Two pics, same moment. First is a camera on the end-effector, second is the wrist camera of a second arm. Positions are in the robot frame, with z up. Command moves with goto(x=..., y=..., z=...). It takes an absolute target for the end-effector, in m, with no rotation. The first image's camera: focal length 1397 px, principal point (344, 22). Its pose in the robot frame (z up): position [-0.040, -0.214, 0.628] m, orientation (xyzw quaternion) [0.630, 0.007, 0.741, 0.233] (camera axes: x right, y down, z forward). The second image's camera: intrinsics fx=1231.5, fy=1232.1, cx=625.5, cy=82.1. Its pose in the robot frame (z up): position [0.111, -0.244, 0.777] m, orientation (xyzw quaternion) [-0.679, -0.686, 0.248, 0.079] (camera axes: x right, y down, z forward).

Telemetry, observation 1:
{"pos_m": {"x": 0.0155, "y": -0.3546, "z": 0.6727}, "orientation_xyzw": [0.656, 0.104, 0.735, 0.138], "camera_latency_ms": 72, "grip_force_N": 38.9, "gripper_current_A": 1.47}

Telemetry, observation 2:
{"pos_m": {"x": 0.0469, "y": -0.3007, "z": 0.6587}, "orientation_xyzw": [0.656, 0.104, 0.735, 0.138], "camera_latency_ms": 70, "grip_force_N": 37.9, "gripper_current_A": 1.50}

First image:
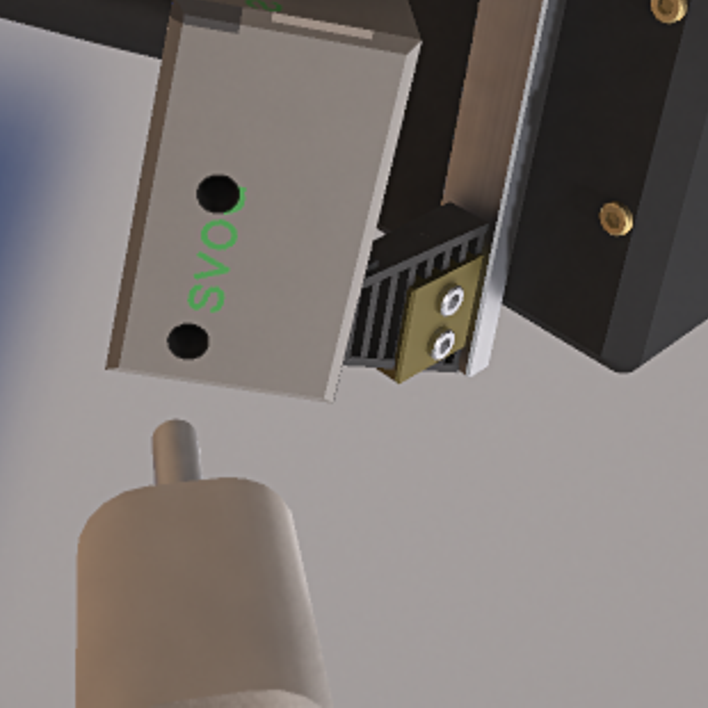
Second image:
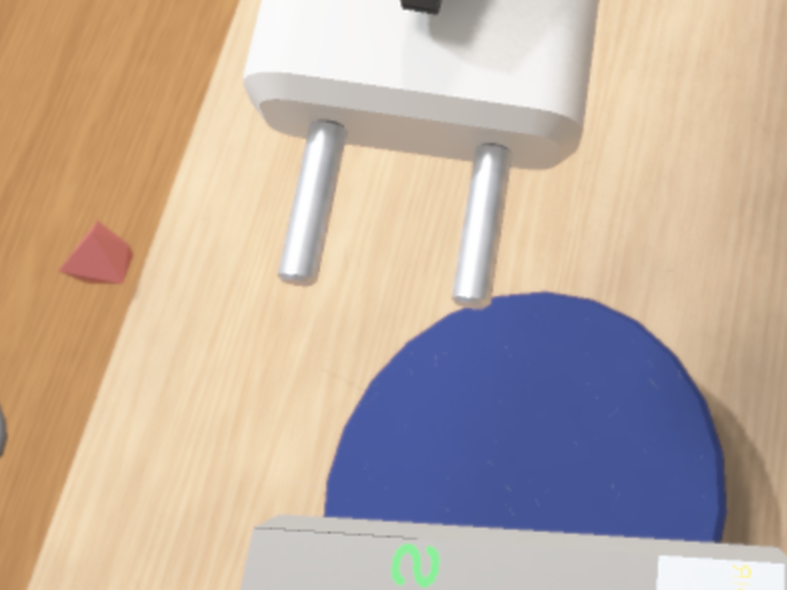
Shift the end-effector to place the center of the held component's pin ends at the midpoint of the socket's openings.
goto(x=0.0729, y=-0.2876, z=0.6568)
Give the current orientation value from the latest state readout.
[0.656, 0.104, 0.735, 0.138]
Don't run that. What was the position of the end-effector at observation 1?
{"x": 0.0155, "y": -0.3546, "z": 0.6727}
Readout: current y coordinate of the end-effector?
-0.3007
